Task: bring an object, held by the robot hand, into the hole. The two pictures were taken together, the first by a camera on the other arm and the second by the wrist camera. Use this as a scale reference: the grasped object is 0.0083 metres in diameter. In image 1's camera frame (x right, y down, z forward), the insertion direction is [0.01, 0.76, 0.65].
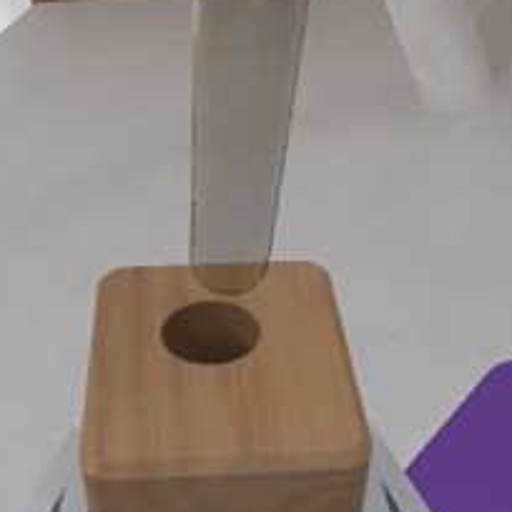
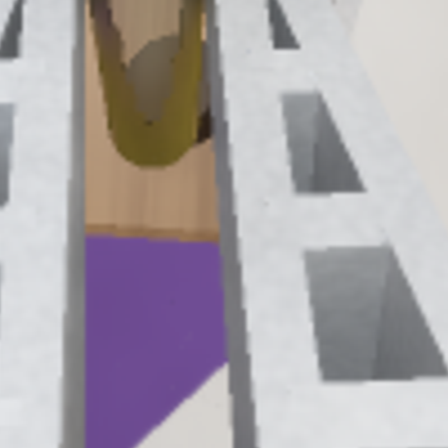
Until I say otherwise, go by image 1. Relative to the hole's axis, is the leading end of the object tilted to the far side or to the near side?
far side

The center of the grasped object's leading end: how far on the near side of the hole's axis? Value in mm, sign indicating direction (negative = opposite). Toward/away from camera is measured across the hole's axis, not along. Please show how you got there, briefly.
Leading end at (228, 265), hole at (210, 331)
Gap along the axis ≈ 6.4 mm
Pushed straight in, it lands at (229, 314)
Its miss has a component of 17.1 px to the far side
Scale that way ≈ 5.81 px/mm
Offset = 17.1 / 5.81 = 2.9 mm
Answer: -2.9

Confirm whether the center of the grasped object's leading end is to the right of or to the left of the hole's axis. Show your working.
Leading end at (228, 265), hole at (210, 331)
Gap along the axis ≈ 6.4 mm
Pushed straight in, it lands at (229, 314)
Its miss has a component of 18.7 px right
Scale that way ≈ 9.25 px/mm
Offset = 18.7 / 9.25 = 2.0 mm
Answer: right

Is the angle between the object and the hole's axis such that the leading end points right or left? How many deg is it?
left, 3 degrees
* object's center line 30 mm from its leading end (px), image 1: (250, 19)
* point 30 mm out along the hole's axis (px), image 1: (203, 53)
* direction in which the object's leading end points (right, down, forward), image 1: [-0.05, 0.52, 0.85]
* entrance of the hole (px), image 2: (177, 91)
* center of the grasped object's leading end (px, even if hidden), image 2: (153, 125)
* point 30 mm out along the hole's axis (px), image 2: (185, 110)
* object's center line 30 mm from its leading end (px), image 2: (147, 20)
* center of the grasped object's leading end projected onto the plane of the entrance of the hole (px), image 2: (153, 120)

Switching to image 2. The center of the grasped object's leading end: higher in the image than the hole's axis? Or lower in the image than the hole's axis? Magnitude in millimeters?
lower, 2.7 mm
